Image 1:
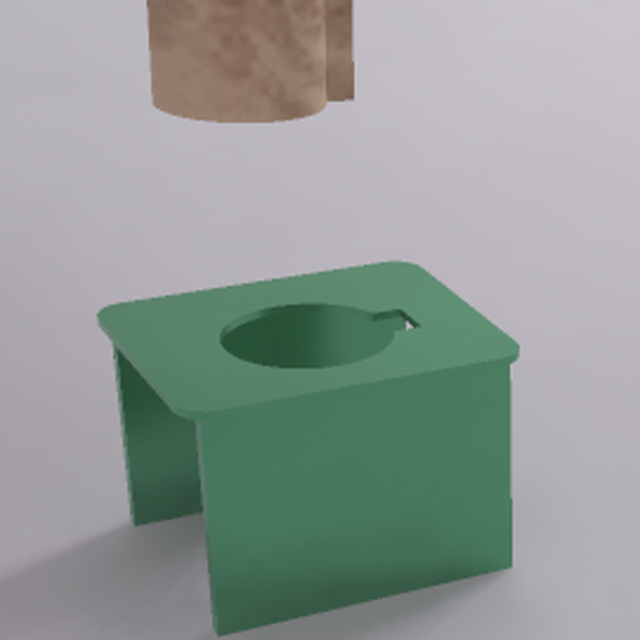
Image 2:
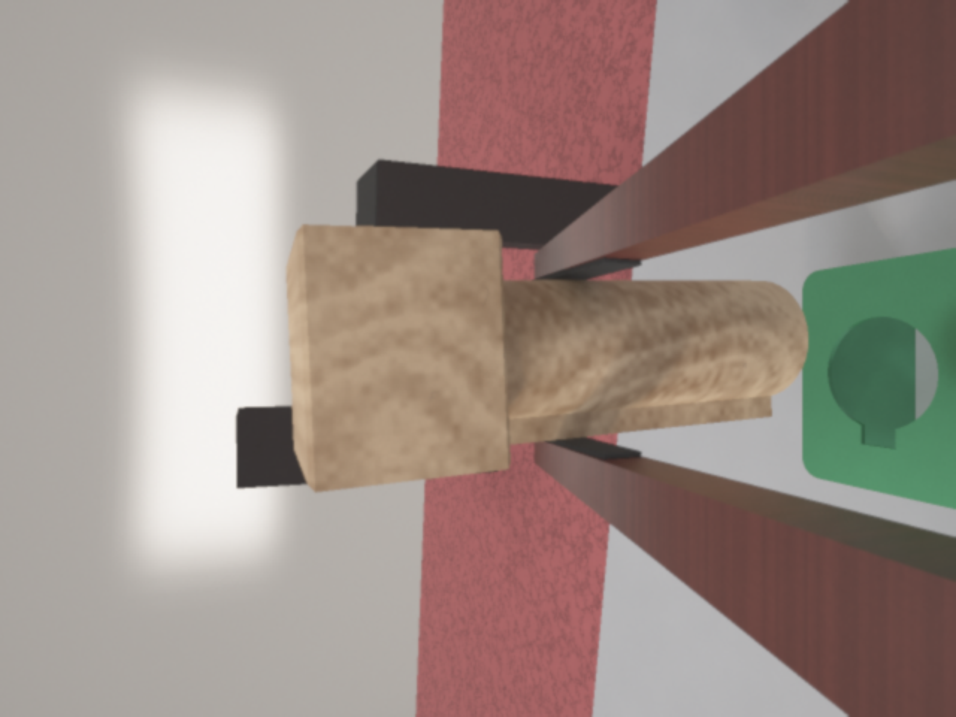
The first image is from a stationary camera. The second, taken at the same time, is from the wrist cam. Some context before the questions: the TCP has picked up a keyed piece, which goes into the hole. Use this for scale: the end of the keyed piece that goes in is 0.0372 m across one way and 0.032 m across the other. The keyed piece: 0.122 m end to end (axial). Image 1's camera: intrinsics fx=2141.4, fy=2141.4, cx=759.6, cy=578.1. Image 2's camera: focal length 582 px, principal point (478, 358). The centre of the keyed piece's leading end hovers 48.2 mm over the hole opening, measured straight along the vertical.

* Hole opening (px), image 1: (307, 335)
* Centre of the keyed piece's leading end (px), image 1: (240, 102)
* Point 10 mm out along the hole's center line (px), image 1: (304, 288)
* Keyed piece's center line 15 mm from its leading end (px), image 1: (237, 21)
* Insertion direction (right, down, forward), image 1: [-0.05, 0.88, 0.48]
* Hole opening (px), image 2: (877, 373)
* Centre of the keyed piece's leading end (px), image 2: (757, 339)
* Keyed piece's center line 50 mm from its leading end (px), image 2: (600, 345)
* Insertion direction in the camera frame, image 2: [0.95, 0.00, 0.32]
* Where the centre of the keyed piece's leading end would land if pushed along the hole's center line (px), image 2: (883, 340)
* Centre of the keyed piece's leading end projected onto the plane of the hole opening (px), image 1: (256, 339)
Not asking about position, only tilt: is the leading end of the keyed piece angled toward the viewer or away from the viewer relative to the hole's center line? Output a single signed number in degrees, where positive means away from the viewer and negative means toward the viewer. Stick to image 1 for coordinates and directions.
-3
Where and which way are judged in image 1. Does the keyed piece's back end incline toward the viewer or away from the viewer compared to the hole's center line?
Away
